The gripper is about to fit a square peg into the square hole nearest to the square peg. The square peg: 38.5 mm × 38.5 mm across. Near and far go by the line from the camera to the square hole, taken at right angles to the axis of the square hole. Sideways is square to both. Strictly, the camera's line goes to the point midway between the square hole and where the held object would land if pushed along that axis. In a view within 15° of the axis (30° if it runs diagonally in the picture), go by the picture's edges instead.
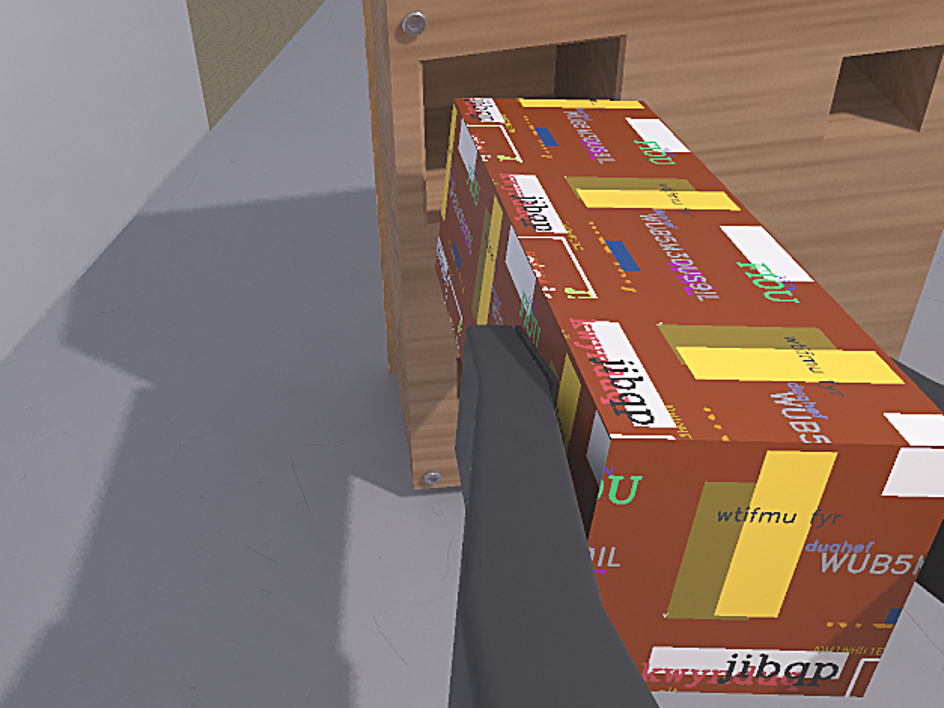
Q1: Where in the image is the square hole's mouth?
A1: (518, 139)
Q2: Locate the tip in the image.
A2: (534, 188)
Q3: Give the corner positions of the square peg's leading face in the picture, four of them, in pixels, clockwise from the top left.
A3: (454, 97), (643, 101), (608, 271), (435, 267)
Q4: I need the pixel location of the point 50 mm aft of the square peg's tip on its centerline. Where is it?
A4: (593, 296)
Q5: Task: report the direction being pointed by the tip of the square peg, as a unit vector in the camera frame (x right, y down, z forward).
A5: [0.03, -0.52, 0.86]
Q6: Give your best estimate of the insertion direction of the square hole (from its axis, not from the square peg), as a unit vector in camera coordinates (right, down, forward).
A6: [0.01, -0.65, 0.76]
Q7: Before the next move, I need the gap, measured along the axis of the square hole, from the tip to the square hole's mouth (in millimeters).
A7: 16.6 mm
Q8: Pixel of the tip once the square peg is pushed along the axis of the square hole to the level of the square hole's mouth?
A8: (519, 149)
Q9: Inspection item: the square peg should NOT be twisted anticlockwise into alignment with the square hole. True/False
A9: False
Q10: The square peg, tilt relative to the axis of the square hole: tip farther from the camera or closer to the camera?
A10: Farther
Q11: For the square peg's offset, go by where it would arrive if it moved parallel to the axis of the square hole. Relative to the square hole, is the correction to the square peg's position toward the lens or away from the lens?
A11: Toward the lens
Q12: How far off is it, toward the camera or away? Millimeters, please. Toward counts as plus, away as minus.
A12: -2.5 mm
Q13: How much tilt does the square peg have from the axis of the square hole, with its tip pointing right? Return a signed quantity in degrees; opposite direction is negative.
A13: -3
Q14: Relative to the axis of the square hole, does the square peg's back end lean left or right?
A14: Right
